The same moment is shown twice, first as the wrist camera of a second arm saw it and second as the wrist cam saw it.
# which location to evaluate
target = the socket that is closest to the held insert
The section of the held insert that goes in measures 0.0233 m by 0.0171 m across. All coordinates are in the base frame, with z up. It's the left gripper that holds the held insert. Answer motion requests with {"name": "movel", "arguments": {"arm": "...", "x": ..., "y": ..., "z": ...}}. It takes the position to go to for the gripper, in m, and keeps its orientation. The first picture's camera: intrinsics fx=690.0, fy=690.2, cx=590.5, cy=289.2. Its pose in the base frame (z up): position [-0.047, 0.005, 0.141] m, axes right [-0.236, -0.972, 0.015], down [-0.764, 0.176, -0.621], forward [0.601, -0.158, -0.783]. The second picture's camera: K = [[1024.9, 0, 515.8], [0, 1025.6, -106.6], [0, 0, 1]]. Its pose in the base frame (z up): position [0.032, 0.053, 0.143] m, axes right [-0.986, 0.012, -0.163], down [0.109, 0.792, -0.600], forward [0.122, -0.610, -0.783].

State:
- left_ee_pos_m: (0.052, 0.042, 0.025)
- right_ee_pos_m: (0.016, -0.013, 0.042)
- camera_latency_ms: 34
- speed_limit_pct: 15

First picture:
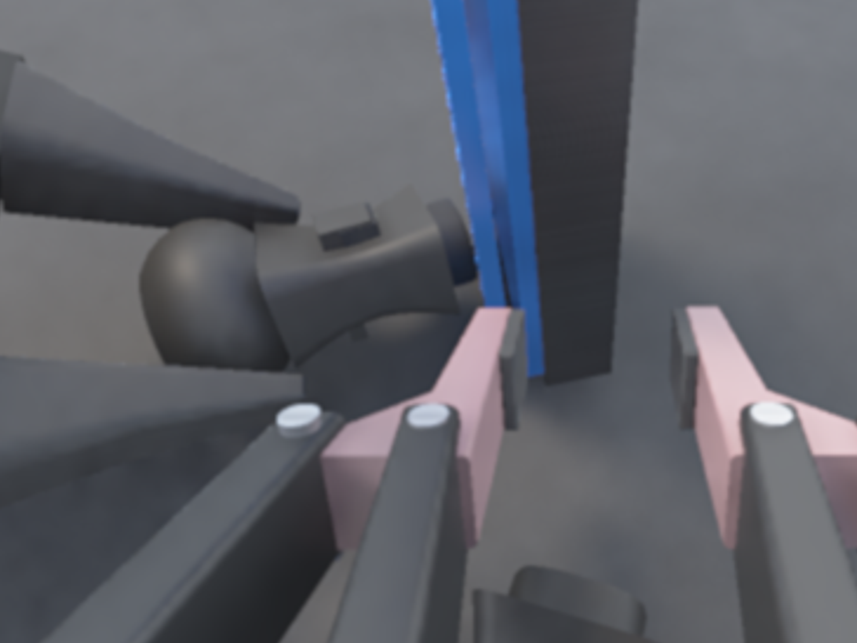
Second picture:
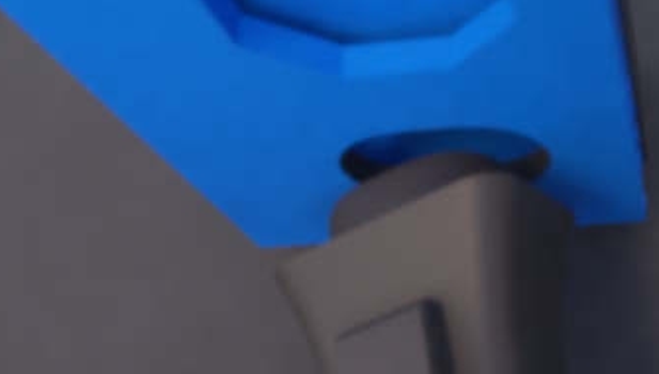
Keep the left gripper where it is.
{"name": "movel", "arguments": {"arm": "left", "x": 0.052, "y": 0.042, "z": 0.025}}
